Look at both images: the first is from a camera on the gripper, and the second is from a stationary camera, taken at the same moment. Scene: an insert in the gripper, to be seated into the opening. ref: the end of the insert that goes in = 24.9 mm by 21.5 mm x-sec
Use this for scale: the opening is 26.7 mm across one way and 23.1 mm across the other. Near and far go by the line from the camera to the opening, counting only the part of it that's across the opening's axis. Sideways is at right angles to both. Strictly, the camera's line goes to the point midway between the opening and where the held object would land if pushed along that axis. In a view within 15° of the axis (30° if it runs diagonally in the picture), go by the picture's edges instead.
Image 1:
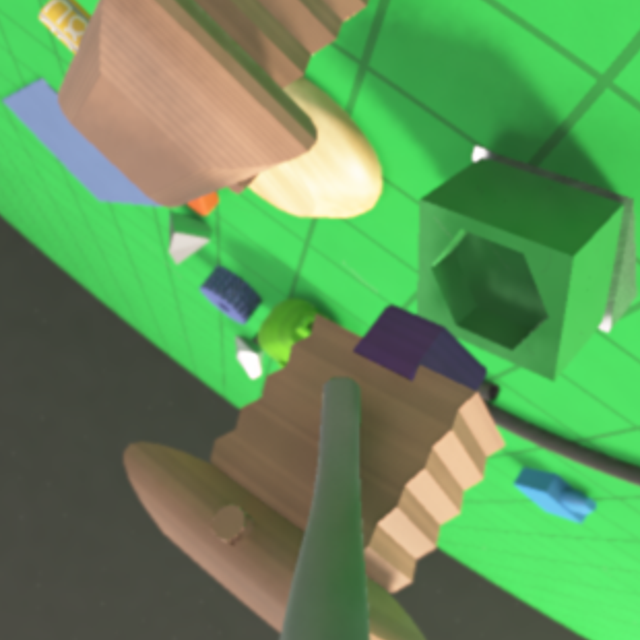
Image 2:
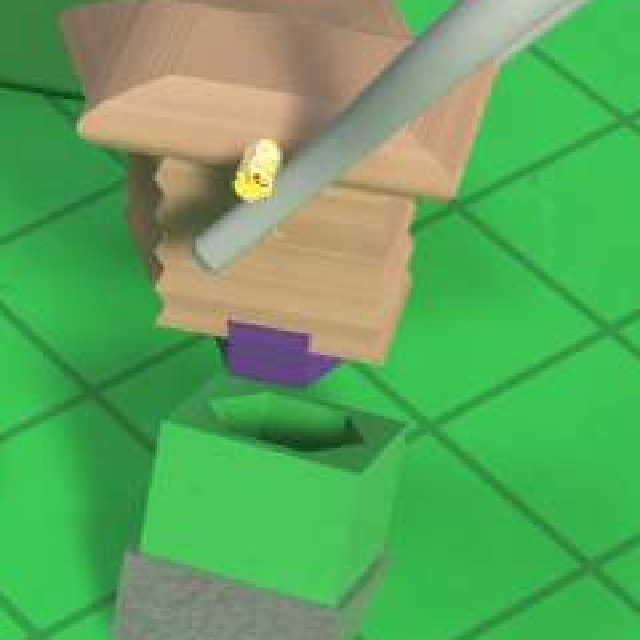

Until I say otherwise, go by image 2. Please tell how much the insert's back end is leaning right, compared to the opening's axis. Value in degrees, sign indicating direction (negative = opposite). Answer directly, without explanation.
-7
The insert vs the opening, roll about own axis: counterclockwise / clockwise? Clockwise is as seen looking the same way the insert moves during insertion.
Counterclockwise
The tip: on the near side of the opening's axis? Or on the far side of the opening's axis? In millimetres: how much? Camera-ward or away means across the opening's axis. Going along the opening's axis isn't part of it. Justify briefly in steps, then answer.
Image 2: tip at (283, 340), opening at (287, 421)
Image 1: tip at (434, 344), opening at (487, 291)
Let g be the gap along the axis, d the offset away from image 2's camera, and s the offset to the right in image 2
s ≈ -2.9 mm
In image 2 it looks 12.5 mm out along the axis: 0.94 g + 0.33 d = 12.5
In image 1 it looks 13.7 mm out along the axis: 0.71 g - 0.48 d - 0.51 s = 13.7
Solving: g = 14.6 mm, d = -3.8 mm
So: Near side, 3.8 mm
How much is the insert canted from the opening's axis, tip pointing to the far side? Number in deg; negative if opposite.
24
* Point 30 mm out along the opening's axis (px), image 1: (391, 377)
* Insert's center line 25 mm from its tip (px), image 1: (354, 455)
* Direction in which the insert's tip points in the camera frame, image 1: [0.58, -0.71, 0.40]
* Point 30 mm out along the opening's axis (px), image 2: (320, 245)
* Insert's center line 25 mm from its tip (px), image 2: (286, 219)
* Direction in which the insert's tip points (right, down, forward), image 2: [0.01, 0.74, 0.68]
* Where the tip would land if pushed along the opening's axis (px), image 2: (267, 426)
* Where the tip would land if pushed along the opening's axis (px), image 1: (477, 305)
